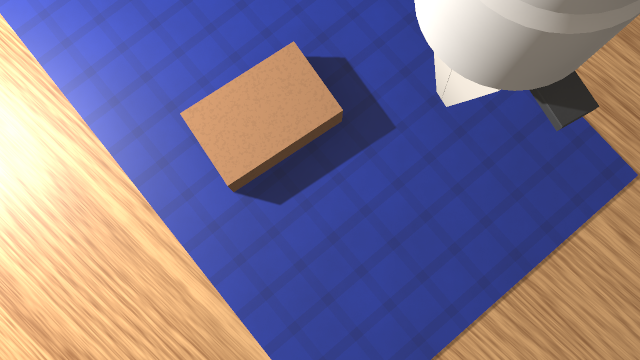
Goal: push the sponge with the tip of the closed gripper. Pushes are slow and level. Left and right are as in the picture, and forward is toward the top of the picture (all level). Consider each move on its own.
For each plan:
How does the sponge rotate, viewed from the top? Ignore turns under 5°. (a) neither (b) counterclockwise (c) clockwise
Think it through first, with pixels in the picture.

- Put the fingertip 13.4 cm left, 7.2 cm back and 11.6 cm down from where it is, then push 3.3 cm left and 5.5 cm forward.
Center of mass: (263, 117)
Path: (251, 231) to (212, 163)
Looking along the push, its line passes 5.5 cm left of the center of mass.
Pushing on the left turns it clockwise.
Answer: c

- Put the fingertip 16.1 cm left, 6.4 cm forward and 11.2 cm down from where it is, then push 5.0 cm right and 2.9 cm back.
Center of mass: (263, 117)
Path: (222, 66) to (283, 100)
Looking along the push, its line passes 2.1 cm left of the center of mass.
Pushing on the left turns it clockwise.
Answer: c

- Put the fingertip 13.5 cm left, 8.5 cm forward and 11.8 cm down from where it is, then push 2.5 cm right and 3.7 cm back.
Center of mass: (263, 117)
Path: (254, 46) to (283, 88)
Looking along the push, its line passes 2.9 cm left of the center of mass.
Pushing on the left turns it clockwise.
Answer: c

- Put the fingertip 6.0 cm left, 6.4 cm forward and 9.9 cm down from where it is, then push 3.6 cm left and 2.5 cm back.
Center of mass: (263, 117)
Path: (345, 60) to (299, 90)
The line of the push goes through the center of mass.
That leaves almost no lever to turn it.
Answer: a

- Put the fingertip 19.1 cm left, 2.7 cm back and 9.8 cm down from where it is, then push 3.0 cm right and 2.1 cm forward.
Center of mass: (263, 117)
Path: (177, 170) to (216, 144)
The line of the push goes through the center of mass.
That leaves almost no lever to turn it.
Answer: a
